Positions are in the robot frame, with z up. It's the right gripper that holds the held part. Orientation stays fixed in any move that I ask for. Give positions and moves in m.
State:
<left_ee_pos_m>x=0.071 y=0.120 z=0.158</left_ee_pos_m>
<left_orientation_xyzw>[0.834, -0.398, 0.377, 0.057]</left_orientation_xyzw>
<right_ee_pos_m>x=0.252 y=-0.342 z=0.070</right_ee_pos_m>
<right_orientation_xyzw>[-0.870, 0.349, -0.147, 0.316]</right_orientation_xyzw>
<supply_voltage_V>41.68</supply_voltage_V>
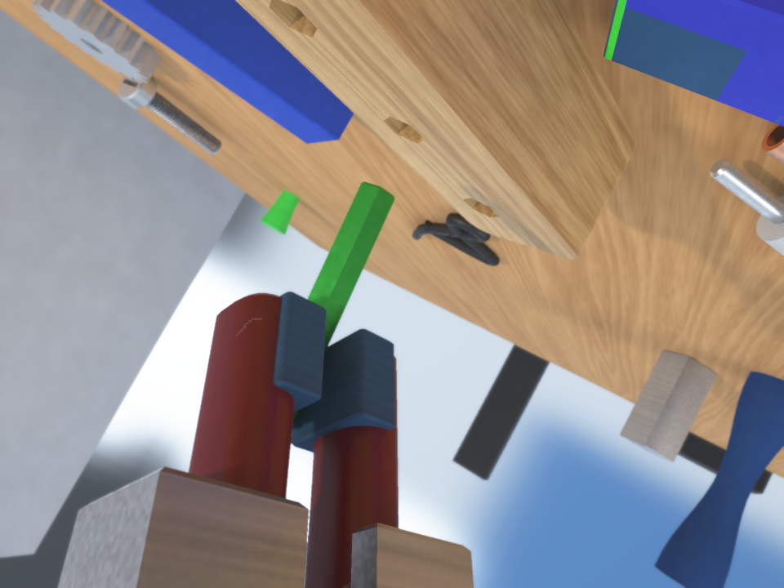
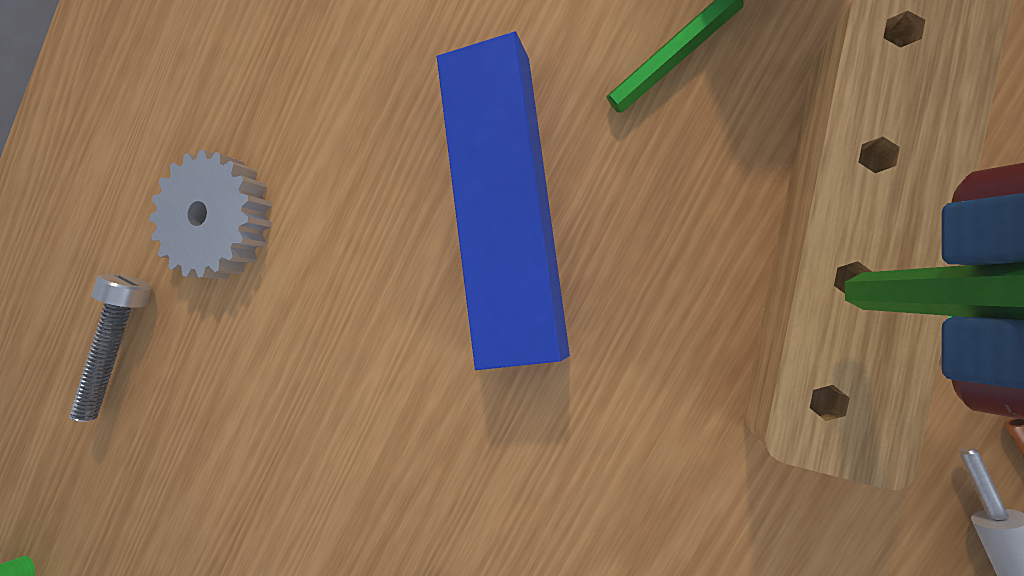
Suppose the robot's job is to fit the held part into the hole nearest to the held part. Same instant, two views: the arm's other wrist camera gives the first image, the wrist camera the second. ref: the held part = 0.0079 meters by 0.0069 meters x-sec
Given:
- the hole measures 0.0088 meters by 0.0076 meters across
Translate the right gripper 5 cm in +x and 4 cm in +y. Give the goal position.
x=0.302 y=-0.302 z=0.070
